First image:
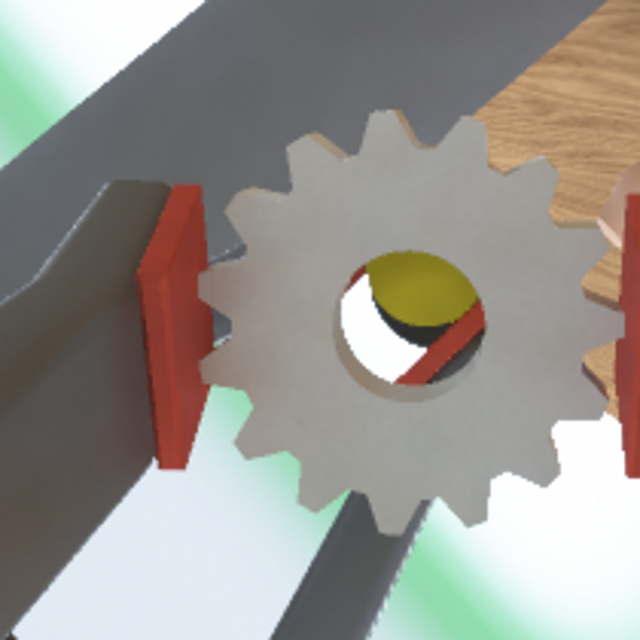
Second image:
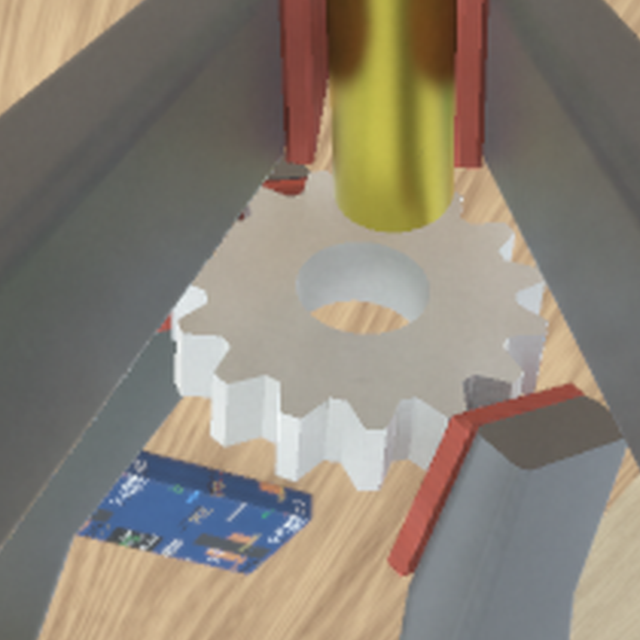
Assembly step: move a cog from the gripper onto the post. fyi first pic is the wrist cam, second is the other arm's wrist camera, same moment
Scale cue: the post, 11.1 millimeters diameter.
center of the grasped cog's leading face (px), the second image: (363, 286)
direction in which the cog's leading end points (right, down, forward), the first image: [0.01, -0.16, 0.99]
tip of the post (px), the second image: (393, 188)
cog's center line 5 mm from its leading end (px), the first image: (410, 322)
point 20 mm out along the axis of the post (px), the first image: (416, 259)
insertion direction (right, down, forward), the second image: [0.02, -0.79, -0.61]

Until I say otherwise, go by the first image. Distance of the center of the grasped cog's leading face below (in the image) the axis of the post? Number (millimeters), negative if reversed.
4.4
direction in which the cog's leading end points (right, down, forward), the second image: [0.11, -0.85, -0.52]
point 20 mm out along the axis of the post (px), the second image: (395, 332)
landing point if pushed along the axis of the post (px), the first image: (419, 313)
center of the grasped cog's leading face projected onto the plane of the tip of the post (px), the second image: (361, 215)
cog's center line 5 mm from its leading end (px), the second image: (359, 325)

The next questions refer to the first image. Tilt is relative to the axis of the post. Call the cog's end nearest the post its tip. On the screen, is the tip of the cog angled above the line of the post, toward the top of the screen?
Yes

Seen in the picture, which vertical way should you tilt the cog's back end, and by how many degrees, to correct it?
Up, 8°
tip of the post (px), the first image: (425, 266)
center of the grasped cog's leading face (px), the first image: (414, 314)

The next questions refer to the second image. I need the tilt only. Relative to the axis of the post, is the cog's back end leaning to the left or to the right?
left
